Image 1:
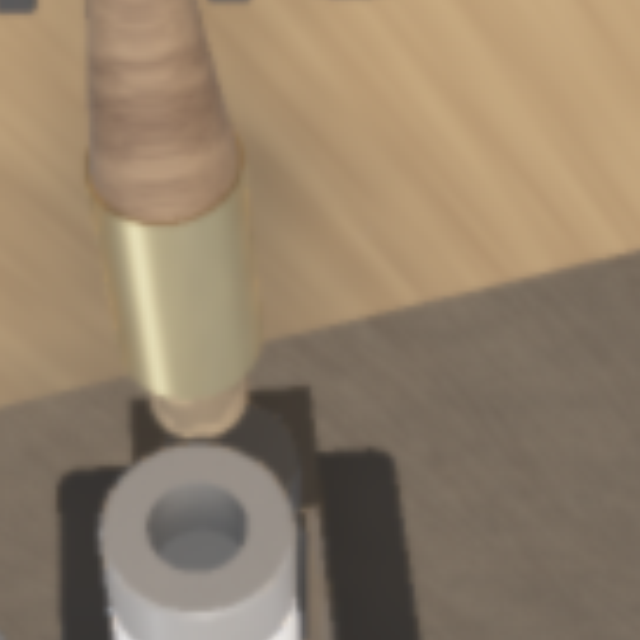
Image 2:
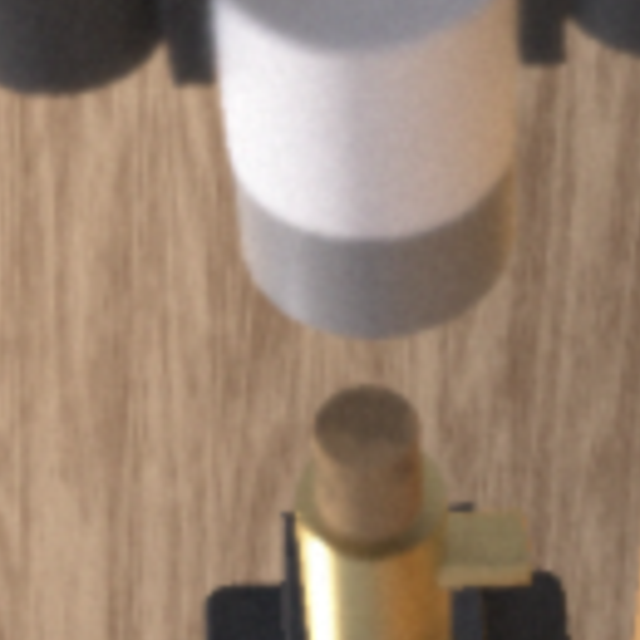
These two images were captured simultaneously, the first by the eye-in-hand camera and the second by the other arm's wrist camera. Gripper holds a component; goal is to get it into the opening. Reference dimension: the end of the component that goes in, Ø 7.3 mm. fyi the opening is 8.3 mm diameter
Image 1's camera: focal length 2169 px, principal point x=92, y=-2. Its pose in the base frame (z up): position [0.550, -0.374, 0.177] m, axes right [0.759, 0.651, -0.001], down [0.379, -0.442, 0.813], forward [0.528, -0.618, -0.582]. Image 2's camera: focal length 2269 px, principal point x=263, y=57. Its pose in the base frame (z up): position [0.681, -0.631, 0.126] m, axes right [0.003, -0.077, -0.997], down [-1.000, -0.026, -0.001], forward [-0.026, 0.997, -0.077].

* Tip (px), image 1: x=199, y=397
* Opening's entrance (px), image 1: x=197, y=526
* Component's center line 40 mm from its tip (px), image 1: x=145, y=40
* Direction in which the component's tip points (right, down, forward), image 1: [0.12, 0.68, 0.73]
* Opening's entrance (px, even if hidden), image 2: x=377, y=233
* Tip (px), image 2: x=365, y=426
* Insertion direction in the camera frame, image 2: [-0.07, -0.69, -0.72]
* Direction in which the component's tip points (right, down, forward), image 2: [-0.07, -0.71, -0.70]
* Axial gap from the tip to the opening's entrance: 2.16 cm
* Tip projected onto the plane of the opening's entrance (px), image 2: x=350, y=221
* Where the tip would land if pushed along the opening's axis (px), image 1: x=211, y=542

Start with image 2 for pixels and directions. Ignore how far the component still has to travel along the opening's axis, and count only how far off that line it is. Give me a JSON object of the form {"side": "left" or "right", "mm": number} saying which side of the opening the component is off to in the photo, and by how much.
{"side": "left", "mm": 1.5}

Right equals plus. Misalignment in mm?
-1.5 mm

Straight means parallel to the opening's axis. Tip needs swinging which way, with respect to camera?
Toward the camera.

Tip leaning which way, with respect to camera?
Away from the camera.

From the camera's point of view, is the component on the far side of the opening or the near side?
The far side

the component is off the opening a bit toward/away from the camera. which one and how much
away, 1.1 mm

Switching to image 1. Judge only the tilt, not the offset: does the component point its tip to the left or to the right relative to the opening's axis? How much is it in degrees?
Right, 2°

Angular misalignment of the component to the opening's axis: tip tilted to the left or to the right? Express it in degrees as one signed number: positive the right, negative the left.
2

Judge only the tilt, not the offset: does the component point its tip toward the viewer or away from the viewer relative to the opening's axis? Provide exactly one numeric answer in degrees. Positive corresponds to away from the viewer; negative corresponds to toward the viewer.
0

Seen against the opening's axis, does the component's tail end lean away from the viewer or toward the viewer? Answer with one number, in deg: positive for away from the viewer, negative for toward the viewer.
0
